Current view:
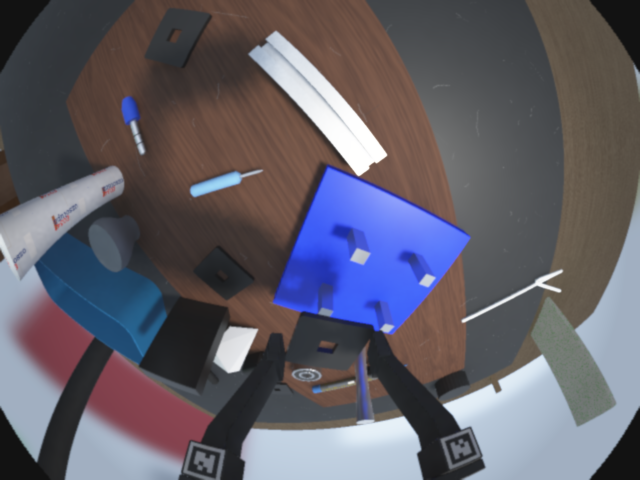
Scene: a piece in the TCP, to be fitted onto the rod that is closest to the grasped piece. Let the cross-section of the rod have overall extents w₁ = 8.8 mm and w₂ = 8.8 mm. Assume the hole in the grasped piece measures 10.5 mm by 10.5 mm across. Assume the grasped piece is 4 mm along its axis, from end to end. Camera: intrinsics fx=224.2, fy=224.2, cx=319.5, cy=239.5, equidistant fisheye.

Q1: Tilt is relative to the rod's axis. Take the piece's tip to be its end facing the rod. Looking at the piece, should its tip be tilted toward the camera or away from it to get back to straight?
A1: toward
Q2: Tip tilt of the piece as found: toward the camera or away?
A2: As found, the tip is tilted 6° away from the camera.
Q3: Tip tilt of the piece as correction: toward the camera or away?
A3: As correction, the tip should be tilted 6° toward the camera.
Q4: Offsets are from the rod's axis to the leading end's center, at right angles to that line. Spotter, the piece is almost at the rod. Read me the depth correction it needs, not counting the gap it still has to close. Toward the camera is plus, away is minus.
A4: -3.5 mm
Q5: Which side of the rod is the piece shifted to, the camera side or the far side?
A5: The camera side, 3.5 mm.
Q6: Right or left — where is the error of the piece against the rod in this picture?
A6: Right
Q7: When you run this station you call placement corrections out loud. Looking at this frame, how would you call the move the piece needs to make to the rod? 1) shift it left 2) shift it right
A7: 1
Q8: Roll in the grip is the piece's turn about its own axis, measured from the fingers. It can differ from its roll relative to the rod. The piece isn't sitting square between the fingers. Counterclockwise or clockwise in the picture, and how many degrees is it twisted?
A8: Clockwise, 18°
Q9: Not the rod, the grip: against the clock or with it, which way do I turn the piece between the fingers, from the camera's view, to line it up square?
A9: against
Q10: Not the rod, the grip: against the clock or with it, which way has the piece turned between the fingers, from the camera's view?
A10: with
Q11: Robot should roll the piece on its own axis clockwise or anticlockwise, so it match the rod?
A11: clockwise
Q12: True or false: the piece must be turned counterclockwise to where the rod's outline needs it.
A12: False
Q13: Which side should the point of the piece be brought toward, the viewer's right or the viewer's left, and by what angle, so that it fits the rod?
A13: The viewer's right, 3°
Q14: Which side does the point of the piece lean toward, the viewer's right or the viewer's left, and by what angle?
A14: The viewer's left, 3°
